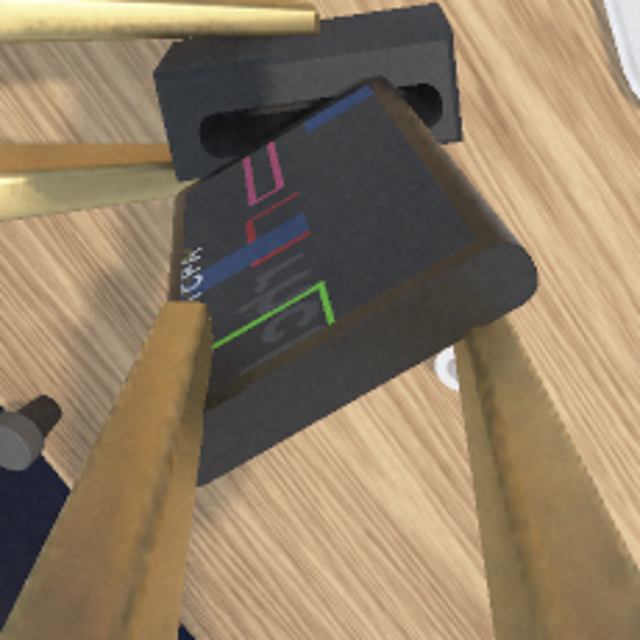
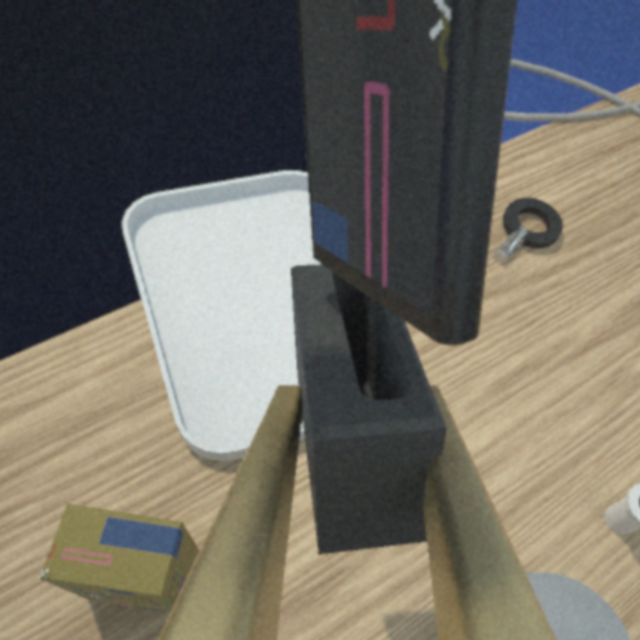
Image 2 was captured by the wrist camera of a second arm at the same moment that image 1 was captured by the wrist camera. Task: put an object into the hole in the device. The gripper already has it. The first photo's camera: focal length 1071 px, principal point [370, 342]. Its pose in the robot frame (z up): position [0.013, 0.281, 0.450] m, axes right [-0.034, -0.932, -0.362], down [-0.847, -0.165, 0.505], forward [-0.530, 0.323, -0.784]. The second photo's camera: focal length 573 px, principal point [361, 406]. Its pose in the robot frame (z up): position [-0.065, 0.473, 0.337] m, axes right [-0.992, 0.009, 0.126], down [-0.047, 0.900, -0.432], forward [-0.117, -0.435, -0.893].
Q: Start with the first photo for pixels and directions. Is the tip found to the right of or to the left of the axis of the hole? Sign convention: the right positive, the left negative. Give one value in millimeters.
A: -8.0
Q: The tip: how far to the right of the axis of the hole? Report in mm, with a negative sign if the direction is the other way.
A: -8.0
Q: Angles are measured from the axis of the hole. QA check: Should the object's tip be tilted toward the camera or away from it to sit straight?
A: The tip should be tilted 3° toward the camera.
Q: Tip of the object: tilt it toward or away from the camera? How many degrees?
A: Toward, 3°
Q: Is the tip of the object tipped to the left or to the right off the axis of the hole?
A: Left
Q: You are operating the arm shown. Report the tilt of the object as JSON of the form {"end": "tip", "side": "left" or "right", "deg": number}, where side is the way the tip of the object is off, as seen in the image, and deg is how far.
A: {"end": "tip", "side": "left", "deg": 6}
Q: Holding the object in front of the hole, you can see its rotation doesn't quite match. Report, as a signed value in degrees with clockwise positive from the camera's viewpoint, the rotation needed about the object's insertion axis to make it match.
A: +21 degrees
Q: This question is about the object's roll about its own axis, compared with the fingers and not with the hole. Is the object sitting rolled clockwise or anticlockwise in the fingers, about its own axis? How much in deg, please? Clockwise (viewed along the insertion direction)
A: 29 degrees anticlockwise
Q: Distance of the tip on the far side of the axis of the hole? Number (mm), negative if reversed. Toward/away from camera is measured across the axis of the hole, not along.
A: +4.5
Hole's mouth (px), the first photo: [320, 121]
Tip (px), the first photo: [285, 152]
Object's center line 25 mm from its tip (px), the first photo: [293, 181]
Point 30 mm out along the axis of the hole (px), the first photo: [319, 156]
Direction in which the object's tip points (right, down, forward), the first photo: [-0.14, -0.42, 0.90]
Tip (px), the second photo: [384, 290]
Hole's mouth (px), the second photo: [365, 323]
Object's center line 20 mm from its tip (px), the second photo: [385, 201]
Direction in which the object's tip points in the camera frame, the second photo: [0.01, 0.82, 0.57]
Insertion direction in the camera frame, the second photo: [-0.02, 0.75, 0.66]
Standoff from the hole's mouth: 14.5 mm
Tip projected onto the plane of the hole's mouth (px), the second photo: [381, 341]
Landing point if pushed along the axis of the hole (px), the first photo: [287, 135]
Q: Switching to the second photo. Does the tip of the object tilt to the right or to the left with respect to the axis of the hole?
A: Right
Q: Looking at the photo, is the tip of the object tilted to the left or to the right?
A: To the right.
